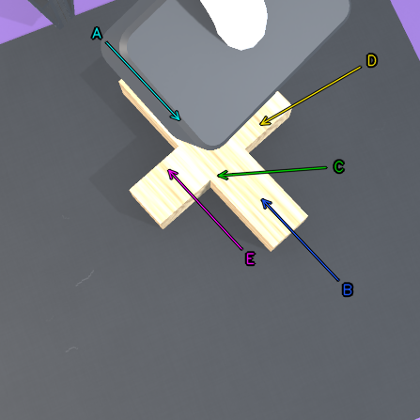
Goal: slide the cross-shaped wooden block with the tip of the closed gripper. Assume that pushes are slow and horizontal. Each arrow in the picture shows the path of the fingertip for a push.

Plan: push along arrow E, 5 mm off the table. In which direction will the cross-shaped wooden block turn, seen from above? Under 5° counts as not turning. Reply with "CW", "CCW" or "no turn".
CW
